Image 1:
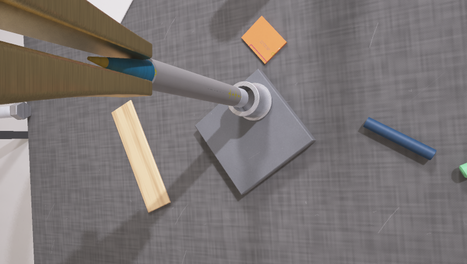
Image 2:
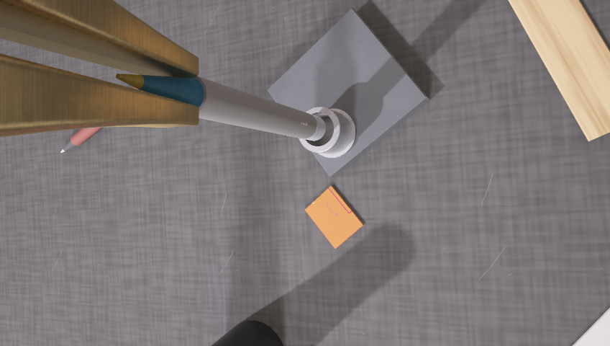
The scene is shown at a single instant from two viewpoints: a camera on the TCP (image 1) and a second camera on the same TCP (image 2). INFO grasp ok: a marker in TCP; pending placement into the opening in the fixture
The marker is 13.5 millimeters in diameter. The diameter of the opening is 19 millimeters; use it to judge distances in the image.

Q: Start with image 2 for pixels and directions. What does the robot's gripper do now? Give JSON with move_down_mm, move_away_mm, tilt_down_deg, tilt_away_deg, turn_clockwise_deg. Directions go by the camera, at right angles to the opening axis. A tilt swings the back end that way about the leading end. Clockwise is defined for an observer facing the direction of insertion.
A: {"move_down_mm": 0.0, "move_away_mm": 0.0, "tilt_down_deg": 0, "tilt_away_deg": 0, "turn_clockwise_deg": 0}
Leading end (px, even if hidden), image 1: (240, 98)
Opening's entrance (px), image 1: (242, 98)
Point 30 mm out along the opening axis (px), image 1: (224, 94)
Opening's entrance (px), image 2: (317, 129)
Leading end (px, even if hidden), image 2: (315, 128)
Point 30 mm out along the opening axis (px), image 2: (295, 123)
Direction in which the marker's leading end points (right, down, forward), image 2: [0.41, 0.00, 0.91]
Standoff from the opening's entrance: 4.3 mm
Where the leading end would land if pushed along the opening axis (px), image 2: (317, 129)
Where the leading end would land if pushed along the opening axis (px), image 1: (242, 98)
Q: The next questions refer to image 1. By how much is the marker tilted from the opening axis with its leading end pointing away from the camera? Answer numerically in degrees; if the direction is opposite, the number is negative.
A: 0
